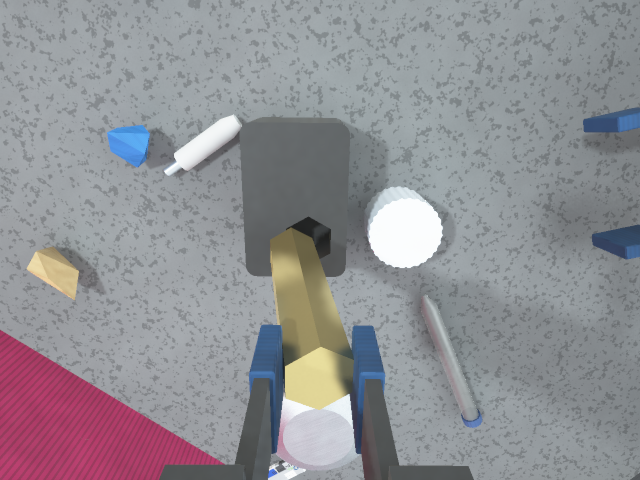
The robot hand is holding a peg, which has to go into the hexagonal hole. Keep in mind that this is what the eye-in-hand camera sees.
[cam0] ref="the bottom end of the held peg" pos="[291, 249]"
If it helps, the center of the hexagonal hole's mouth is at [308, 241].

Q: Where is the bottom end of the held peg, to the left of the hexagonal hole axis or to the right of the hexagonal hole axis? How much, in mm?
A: Left, 7.5 mm
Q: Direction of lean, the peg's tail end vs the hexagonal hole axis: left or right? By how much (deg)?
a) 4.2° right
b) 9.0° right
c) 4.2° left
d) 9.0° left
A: b
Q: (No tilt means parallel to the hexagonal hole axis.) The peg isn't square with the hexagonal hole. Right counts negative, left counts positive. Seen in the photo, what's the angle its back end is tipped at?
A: -9.0°
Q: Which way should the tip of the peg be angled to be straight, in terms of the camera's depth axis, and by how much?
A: Away from the camera, 3.4°
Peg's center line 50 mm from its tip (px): [304, 309]
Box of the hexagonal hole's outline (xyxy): [285, 217, 330, 263]
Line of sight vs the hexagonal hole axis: 19.2°
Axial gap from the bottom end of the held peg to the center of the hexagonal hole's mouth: 12.4 mm
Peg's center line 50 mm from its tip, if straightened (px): [282, 300]
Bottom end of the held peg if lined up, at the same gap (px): [307, 250]
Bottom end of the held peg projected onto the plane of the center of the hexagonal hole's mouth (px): [292, 241]
